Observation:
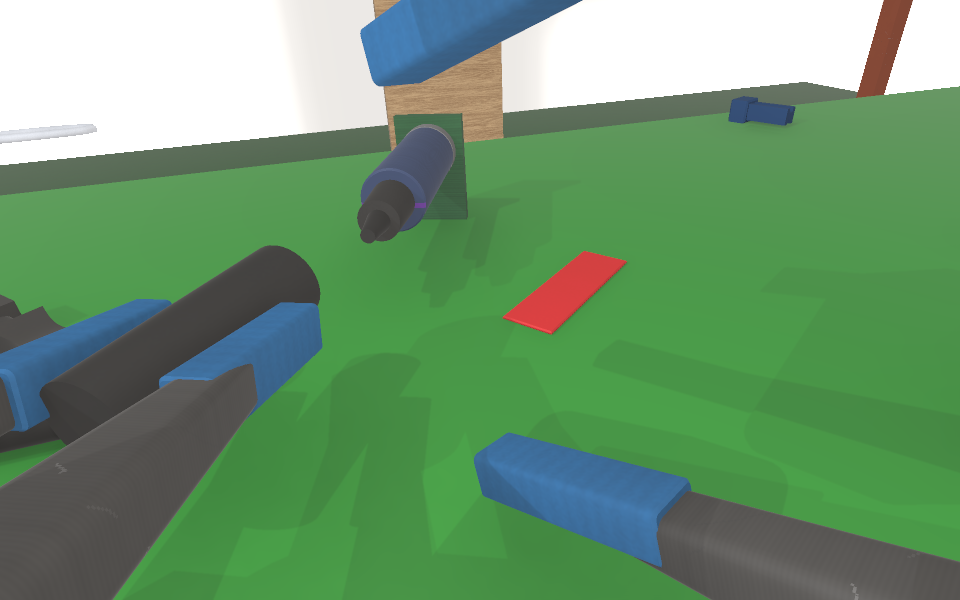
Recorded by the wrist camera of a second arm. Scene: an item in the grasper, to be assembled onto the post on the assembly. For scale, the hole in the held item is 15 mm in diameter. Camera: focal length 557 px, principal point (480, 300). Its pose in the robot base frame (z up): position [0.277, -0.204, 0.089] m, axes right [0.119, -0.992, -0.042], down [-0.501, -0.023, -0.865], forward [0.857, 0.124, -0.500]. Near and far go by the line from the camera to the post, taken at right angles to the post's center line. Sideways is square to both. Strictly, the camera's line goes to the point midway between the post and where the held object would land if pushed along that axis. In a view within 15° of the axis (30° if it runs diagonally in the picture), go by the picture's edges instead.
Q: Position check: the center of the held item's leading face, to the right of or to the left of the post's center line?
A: Left
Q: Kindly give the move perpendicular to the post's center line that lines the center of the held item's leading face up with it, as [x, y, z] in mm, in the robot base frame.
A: [0.0, -9.6, -2.2]
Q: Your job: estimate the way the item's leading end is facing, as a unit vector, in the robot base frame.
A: [0.98, -0.19, -0.01]
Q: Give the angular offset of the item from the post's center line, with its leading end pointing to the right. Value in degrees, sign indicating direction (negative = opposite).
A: 9
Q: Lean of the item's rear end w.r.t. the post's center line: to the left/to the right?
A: Left
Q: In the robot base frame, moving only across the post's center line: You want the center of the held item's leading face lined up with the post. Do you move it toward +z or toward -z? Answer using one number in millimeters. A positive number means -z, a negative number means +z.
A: 2.2
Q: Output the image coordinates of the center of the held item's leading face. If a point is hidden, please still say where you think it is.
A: (285, 281)
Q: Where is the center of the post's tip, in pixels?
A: (367, 236)
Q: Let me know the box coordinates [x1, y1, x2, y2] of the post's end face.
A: [360, 229, 375, 243]
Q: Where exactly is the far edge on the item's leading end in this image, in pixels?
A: (269, 304)
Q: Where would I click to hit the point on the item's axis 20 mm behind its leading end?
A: (224, 327)
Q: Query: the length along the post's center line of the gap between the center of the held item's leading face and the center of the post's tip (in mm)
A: 30.7 mm
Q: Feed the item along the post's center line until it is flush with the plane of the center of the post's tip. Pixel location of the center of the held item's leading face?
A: (332, 228)
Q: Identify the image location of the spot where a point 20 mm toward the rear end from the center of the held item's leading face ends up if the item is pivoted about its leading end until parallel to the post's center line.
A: (242, 330)
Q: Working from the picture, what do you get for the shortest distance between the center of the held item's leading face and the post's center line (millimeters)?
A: 9.9 mm
